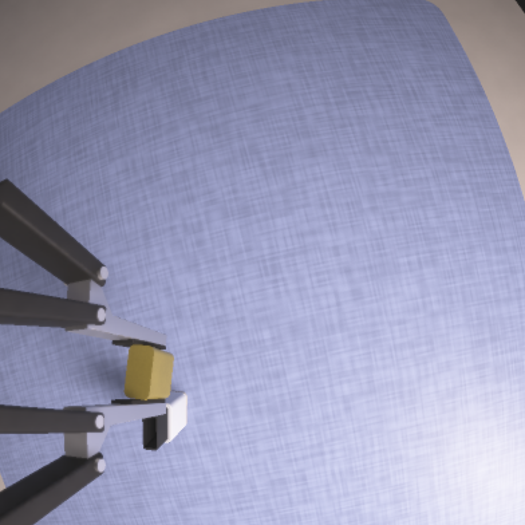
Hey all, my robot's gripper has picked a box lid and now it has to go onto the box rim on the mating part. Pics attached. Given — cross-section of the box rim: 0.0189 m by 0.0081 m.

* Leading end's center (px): [161, 374]
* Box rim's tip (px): [149, 432]
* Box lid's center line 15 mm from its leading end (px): [150, 373]
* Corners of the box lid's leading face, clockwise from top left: [152, 351], [174, 353], [169, 399], [147, 396]
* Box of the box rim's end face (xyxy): [142, 414, 157, 451]
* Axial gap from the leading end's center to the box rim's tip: 2.3 mm
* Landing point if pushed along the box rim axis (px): [162, 374]
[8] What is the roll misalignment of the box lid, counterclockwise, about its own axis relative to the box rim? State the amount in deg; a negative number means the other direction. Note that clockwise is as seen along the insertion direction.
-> -2
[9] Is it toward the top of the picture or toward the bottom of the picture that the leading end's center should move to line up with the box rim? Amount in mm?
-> 30.5 mm down
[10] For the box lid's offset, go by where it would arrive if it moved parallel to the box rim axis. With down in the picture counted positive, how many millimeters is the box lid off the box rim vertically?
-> -30.5 mm
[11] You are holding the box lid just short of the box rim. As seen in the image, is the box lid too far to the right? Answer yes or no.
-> Yes
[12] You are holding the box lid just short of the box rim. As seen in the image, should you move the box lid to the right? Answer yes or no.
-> No
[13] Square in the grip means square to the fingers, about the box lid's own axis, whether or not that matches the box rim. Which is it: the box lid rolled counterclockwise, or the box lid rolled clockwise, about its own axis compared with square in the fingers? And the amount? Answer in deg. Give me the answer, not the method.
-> 6° clockwise
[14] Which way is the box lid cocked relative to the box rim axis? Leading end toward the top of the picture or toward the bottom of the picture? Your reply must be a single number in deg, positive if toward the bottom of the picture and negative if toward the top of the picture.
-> 11
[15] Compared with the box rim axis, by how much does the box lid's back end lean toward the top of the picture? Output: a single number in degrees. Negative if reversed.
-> 11
